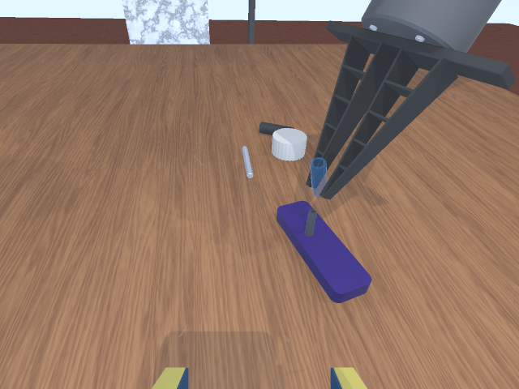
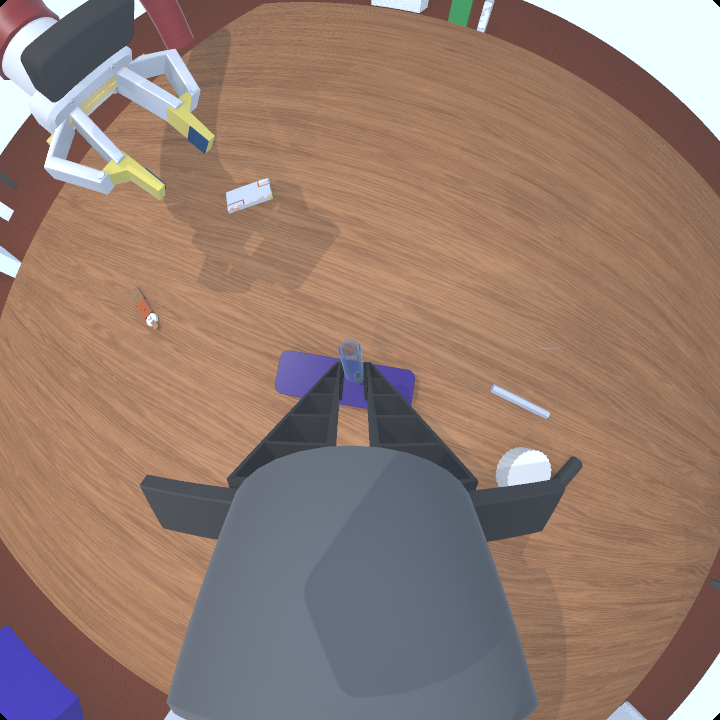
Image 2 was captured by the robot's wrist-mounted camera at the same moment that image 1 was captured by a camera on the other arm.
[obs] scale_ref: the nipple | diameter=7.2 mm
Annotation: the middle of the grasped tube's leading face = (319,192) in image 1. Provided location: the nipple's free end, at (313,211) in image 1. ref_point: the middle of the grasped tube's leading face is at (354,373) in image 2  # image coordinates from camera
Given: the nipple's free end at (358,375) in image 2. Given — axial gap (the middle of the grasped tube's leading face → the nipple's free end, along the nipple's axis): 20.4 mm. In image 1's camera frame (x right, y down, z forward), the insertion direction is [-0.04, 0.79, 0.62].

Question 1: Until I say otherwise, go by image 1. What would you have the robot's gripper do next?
Swing the grasped tube's top 9 degrees right and 15 degrees farther from the camera, pivoting on its leading end. Move the grasped tube 2.2 mm left and 1.0 mm farther from the camera. Then guide it straight on.
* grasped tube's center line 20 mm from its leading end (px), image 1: (318,173)
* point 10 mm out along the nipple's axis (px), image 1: (314,201)
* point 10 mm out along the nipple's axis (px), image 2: (358,373)
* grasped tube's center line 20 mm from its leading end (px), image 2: (351,358)
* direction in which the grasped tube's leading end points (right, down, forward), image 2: [0.06, 0.42, 0.91]
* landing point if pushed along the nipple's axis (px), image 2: (354,376)
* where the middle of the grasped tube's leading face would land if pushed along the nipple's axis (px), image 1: (315,212)
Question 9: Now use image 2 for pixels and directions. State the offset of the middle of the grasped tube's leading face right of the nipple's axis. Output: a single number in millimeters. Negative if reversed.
-2.3
